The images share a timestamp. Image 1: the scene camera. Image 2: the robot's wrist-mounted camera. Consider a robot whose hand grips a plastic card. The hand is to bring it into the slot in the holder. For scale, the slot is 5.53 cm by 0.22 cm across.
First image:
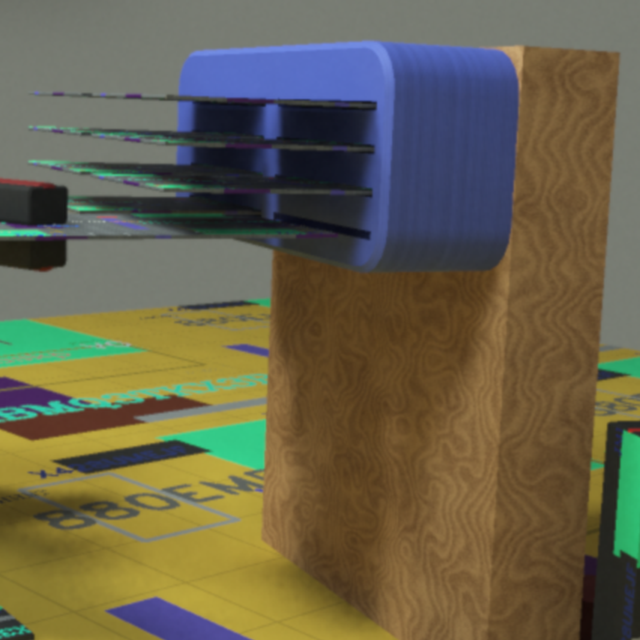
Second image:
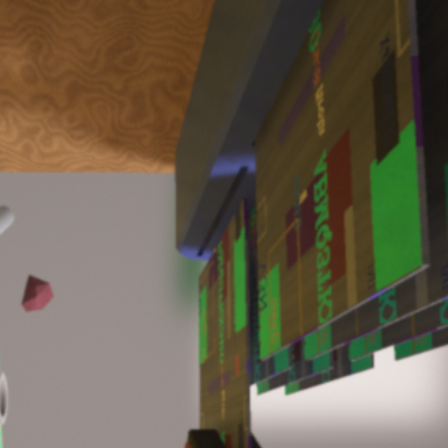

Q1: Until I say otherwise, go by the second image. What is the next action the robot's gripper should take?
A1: It's lined up and straight, so push it straight in.

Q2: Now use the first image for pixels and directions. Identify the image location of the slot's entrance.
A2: (318, 225)

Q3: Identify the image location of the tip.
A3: (289, 225)

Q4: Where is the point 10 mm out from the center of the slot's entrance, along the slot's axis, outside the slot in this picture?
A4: (282, 225)

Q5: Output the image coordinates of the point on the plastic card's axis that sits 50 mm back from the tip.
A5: (96, 225)

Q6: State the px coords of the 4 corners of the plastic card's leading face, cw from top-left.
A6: (248, 214), (335, 233), (335, 237), (248, 217)

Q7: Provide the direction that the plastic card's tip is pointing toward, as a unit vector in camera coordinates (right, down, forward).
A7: [0.91, -0.02, 0.42]

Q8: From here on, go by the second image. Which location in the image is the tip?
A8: (218, 244)

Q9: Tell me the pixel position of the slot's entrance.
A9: (217, 219)

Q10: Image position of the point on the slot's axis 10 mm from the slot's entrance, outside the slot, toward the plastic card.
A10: (218, 250)

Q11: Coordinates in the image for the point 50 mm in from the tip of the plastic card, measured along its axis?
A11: (220, 405)

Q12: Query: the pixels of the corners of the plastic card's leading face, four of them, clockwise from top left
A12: (242, 200), (245, 200), (201, 275), (199, 275)

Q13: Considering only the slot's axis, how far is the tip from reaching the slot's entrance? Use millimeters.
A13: 8 mm

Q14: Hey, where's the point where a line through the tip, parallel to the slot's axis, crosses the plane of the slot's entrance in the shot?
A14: (218, 219)

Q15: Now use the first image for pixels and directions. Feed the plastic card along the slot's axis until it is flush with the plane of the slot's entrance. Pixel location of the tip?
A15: (318, 225)

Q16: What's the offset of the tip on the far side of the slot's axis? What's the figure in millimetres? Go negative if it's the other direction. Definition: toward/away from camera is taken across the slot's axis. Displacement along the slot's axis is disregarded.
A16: 0
